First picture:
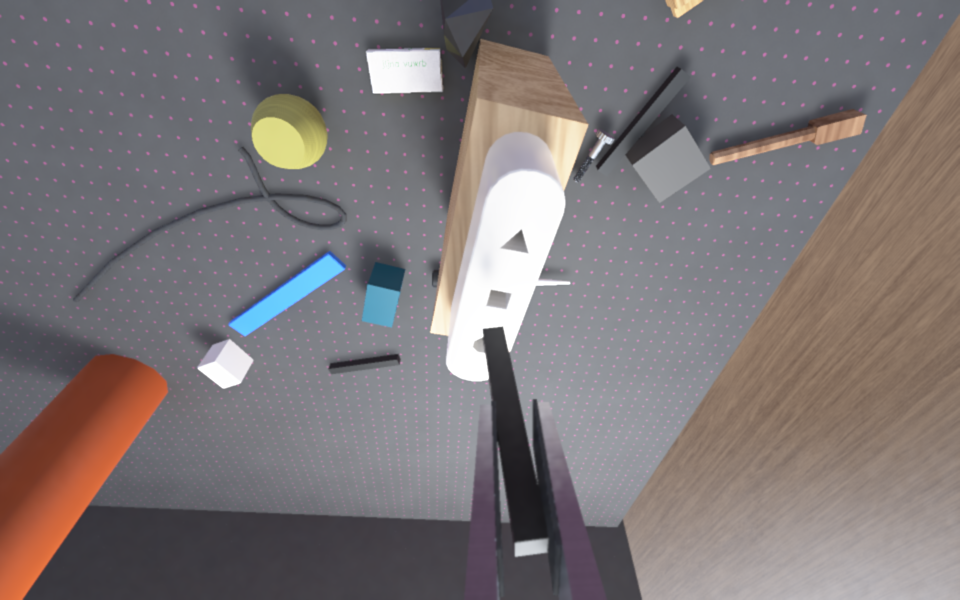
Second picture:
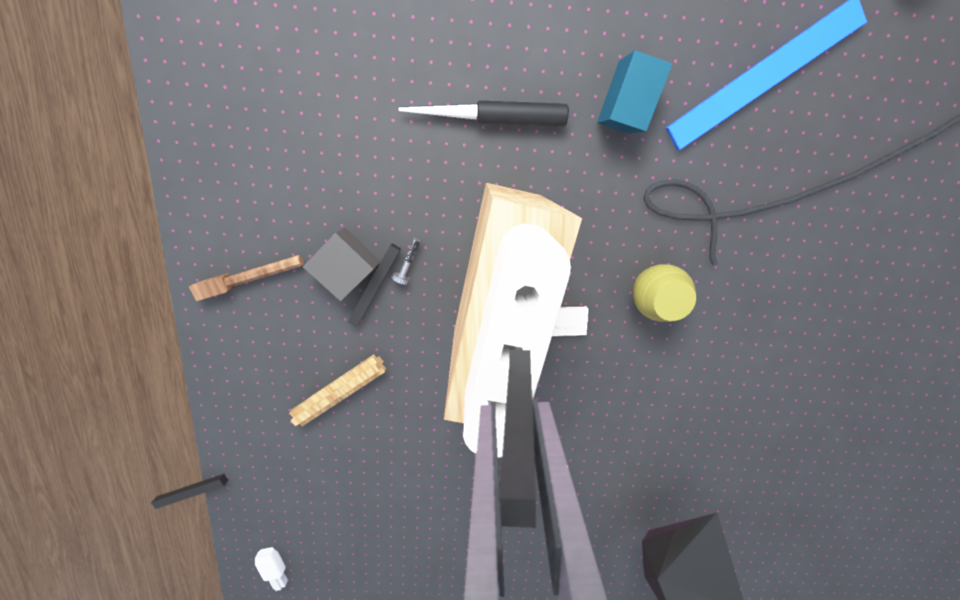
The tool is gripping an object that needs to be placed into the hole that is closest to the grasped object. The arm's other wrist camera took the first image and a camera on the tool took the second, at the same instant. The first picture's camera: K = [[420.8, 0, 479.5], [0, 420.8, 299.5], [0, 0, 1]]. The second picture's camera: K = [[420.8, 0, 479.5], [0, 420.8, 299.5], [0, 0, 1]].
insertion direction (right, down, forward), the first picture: [0.01, -0.64, 0.77]
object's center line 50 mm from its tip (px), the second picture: (518, 451)
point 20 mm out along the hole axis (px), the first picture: (500, 338)
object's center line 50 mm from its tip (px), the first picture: (517, 467)

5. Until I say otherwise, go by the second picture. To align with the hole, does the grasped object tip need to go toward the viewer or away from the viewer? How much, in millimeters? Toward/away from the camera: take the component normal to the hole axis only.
away, 4 mm
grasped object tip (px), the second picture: (520, 359)
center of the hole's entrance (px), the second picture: (511, 355)
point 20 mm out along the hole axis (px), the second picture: (516, 380)
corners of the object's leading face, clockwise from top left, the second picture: (509, 349), (530, 349), (531, 368), (510, 368)
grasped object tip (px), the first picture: (493, 334)

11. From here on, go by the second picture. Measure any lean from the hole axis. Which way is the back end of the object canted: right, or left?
It's canted left.

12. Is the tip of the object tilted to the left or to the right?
The tip is tilted to the right.
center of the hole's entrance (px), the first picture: (498, 299)
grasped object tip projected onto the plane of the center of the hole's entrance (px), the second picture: (517, 343)

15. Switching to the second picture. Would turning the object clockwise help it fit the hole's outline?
Yes.
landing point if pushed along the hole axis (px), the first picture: (492, 309)
